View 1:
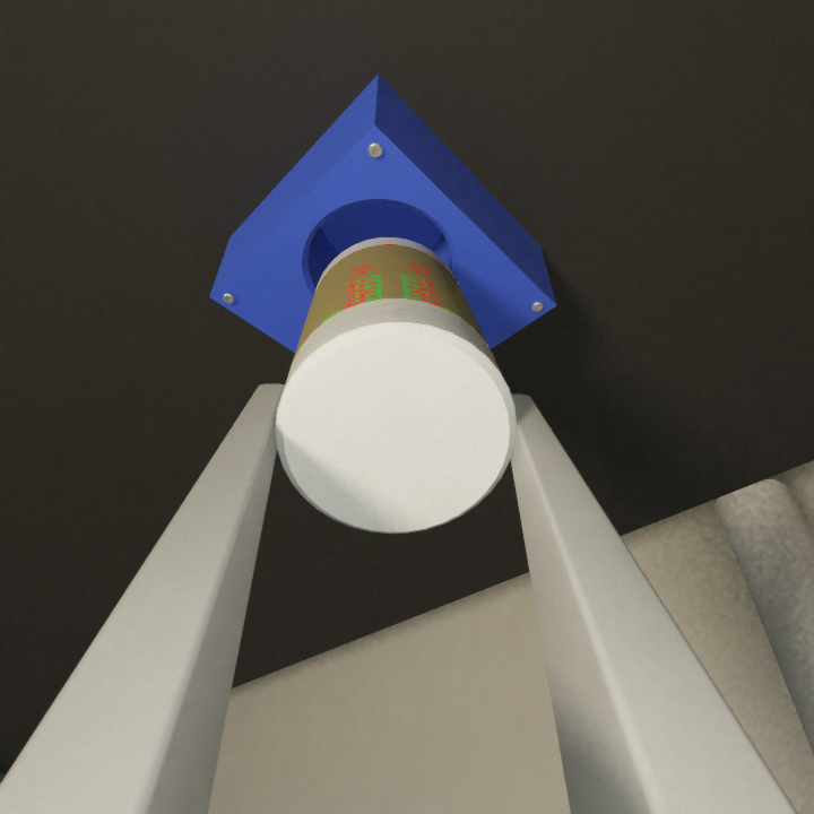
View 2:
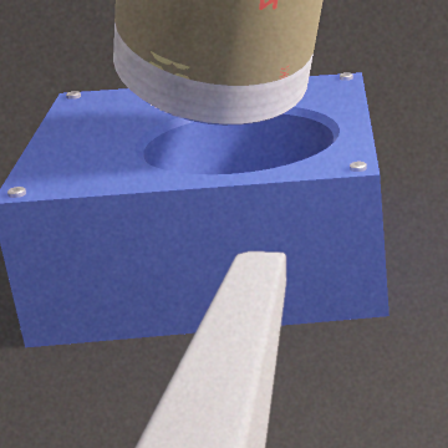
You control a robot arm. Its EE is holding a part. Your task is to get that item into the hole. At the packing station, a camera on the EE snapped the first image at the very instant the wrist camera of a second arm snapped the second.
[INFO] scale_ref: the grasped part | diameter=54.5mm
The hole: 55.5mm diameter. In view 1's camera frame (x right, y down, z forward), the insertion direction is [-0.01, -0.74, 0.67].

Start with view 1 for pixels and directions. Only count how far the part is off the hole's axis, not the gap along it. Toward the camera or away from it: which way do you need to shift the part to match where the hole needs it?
Toward

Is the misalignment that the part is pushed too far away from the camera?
Yes

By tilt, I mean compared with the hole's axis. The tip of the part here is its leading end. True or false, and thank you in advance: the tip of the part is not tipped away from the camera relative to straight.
False

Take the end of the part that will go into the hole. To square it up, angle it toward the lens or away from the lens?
Toward the lens

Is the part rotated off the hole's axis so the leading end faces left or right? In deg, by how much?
Left, 1°

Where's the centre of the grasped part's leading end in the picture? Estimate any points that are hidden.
(388, 312)

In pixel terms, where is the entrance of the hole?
(380, 270)

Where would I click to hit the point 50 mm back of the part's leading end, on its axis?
(391, 363)

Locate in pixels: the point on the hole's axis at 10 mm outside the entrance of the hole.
(379, 286)

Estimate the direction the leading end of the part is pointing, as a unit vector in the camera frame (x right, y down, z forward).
[-0.05, -0.44, 0.90]

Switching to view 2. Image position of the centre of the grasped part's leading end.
(212, 71)

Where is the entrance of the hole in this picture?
(238, 137)

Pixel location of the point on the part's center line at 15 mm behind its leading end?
(217, 26)

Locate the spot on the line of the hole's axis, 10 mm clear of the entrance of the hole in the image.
(234, 104)

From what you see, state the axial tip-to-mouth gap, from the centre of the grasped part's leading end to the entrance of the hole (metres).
0.020 m

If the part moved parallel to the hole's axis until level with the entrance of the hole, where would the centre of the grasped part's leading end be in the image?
(220, 137)

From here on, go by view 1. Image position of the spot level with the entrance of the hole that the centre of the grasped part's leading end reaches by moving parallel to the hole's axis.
(389, 279)

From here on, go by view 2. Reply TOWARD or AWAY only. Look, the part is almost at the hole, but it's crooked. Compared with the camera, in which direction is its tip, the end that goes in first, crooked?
AWAY

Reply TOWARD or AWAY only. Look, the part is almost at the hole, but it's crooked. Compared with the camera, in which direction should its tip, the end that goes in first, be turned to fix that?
TOWARD
